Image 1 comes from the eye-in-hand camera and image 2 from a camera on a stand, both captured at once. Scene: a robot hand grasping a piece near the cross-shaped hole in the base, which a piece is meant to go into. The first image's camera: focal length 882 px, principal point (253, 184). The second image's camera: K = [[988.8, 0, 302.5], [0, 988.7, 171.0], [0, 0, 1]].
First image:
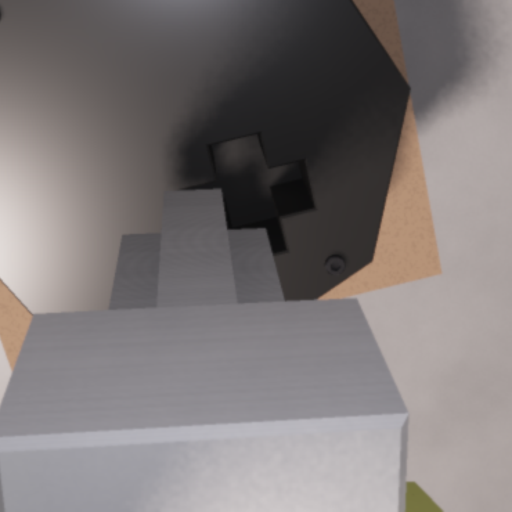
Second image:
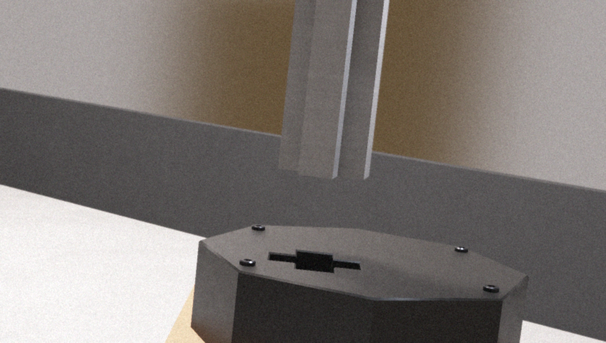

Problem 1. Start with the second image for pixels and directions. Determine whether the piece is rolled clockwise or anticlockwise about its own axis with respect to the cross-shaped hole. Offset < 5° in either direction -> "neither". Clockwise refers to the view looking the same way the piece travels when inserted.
clockwise
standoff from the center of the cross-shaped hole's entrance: 27.7 mm
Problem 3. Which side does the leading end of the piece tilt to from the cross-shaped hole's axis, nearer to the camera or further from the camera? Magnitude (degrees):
0.0°
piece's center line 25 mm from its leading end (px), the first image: (197, 310)
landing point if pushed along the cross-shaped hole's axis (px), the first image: (193, 213)
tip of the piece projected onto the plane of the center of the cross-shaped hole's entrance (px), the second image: (314, 252)
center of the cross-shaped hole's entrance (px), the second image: (315, 260)
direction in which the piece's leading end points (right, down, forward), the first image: [-0.08, -0.30, 0.95]
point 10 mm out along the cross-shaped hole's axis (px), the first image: (252, 213)
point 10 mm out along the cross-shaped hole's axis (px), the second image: (318, 230)
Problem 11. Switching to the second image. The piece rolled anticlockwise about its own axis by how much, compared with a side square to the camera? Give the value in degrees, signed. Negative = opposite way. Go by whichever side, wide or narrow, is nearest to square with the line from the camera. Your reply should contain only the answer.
-10.6
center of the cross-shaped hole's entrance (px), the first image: (248, 199)
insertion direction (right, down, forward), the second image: [-0.11, 0.99, 0.12]
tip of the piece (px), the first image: (195, 257)
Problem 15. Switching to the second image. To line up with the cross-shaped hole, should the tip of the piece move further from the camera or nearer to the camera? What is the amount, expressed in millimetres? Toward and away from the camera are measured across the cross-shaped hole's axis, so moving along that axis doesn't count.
13.4 mm nearer
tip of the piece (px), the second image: (323, 172)
